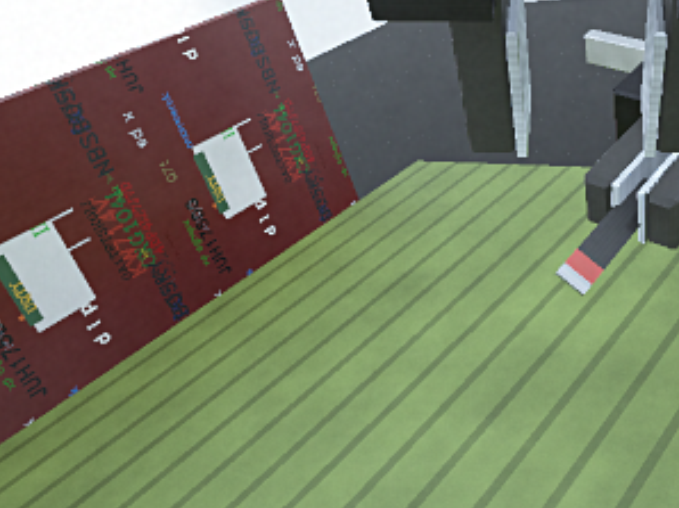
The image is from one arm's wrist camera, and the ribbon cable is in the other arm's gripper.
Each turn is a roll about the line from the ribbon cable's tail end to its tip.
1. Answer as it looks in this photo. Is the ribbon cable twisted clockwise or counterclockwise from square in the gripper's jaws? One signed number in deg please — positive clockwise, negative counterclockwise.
29

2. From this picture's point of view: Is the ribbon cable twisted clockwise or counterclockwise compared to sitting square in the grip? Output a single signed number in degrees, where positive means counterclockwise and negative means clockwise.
-29

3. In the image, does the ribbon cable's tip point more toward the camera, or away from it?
Toward
